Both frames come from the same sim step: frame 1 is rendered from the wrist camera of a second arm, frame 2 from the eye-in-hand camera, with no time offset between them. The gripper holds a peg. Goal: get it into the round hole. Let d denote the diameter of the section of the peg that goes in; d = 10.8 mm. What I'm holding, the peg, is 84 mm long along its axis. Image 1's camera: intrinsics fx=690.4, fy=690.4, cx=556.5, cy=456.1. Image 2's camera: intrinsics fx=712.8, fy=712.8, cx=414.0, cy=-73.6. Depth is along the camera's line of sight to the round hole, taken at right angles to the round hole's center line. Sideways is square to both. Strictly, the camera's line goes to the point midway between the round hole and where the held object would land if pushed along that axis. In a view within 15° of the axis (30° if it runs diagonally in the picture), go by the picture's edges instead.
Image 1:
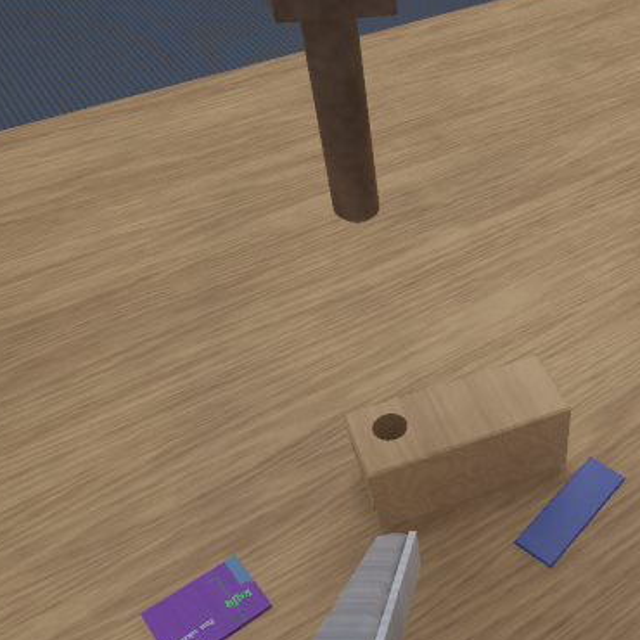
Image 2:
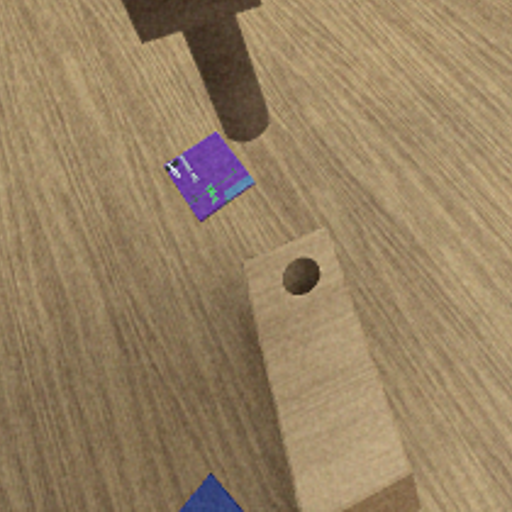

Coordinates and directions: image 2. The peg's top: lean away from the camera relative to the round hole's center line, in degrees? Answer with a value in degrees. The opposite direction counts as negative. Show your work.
If it were straight, the peg would be seen about 40° from end-on
It's seen about 37° from end-on
Its top leans 40 - 37 = 3° toward the camera, so its tip points away from the camera
=> -3

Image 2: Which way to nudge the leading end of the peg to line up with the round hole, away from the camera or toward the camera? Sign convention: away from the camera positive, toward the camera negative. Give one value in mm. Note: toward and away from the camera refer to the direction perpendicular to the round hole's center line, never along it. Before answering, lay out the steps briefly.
Image 2: tip at [247, 125], round hole at [301, 275]
Image 1: tip at [357, 213], round hole at [389, 426]
Let g be the gap along the axis, d the offset away from image 2's camera, and s the offset to the right in image 2
s ≈ -0.2 mm
In image 2 it looks 34.5 mm out along the axis: 0.48 g + 0.88 d = 34.5
In image 1 it looks 51.5 mm out along the axis: 0.64 g - 0.13 d + 0.76 s = 51.5
Solving: g = 79.8 mm, d = -4.3 mm
=> 4.3
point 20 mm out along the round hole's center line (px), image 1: [380, 385]
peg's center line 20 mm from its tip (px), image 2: [227, 72]
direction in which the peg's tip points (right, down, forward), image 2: [0.06, 0.75, 0.66]
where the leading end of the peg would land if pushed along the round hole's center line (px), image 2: [304, 287]
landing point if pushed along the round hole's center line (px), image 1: [401, 423]
